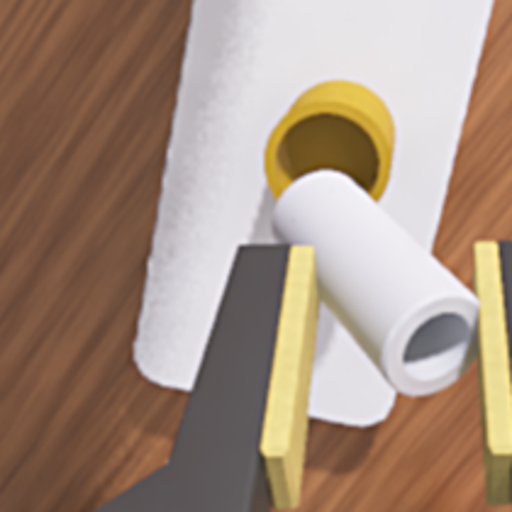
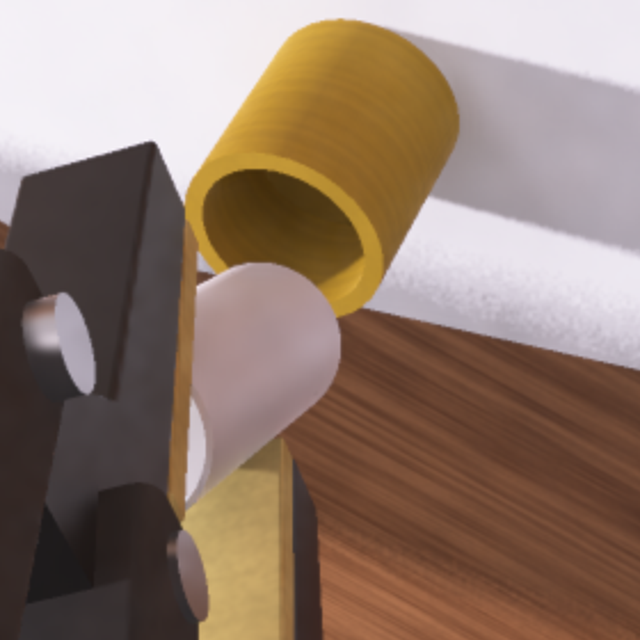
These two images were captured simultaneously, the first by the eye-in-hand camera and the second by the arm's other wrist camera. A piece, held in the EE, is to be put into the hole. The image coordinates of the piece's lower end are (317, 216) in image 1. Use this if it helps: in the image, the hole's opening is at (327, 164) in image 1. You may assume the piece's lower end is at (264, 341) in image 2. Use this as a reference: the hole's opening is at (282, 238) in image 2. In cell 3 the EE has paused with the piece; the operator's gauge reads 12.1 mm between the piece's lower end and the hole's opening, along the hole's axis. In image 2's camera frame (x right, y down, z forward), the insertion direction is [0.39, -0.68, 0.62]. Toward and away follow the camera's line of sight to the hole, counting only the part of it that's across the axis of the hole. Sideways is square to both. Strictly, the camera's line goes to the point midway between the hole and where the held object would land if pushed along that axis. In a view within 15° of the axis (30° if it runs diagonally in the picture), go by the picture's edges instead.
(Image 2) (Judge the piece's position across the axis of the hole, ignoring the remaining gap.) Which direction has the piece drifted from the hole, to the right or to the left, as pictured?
It has drifted to the right.

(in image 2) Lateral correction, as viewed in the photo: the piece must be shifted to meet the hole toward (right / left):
Left

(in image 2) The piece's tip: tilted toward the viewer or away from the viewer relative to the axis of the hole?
away

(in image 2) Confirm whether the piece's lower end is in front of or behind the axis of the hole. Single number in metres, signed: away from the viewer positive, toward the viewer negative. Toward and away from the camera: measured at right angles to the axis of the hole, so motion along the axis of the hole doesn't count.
-0.0024

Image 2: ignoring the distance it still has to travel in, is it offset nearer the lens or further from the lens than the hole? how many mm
nearer the lens, 2.4 mm
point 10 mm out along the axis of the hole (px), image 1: (319, 183)
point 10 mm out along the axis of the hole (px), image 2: (232, 320)
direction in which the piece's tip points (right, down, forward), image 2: [0.30, -0.22, 0.93]
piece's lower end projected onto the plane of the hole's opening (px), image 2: (323, 240)
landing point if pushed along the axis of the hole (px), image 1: (327, 190)
